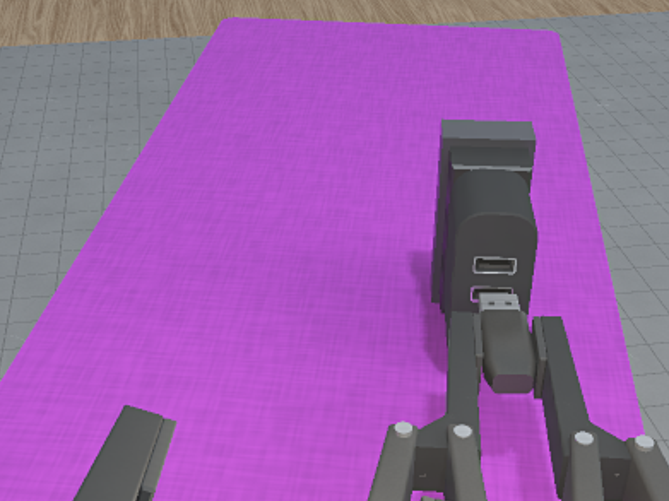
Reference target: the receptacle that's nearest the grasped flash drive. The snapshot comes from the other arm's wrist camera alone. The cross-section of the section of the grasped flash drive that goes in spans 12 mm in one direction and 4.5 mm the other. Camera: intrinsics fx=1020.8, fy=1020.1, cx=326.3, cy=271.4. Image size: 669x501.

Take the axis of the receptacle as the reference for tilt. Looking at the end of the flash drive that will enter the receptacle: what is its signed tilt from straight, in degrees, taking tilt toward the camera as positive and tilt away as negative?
1.8°
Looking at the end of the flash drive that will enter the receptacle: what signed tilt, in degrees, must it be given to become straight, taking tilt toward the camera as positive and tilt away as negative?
-1.8°
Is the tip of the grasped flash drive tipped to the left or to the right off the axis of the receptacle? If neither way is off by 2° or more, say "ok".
ok
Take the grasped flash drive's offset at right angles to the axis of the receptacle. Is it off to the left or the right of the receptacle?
right
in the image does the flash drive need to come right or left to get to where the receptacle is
left
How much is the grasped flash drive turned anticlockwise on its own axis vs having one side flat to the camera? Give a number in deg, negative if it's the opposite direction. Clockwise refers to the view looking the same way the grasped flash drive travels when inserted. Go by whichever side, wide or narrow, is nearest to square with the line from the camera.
-13.5
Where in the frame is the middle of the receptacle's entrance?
(491,294)
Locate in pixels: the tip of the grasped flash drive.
(497,298)
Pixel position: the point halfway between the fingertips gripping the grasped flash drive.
(504,334)
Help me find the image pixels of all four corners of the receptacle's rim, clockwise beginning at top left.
(472,287), (511,288), (510,301), (471,300)
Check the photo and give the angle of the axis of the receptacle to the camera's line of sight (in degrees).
34.2
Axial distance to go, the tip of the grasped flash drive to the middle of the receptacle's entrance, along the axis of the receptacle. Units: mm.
3 mm
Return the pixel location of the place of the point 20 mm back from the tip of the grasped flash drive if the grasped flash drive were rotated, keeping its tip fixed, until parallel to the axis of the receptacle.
(502,335)
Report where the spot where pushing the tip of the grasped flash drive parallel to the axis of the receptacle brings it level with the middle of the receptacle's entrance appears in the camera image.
(496,294)
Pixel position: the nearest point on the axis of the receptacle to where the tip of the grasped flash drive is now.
(492,299)
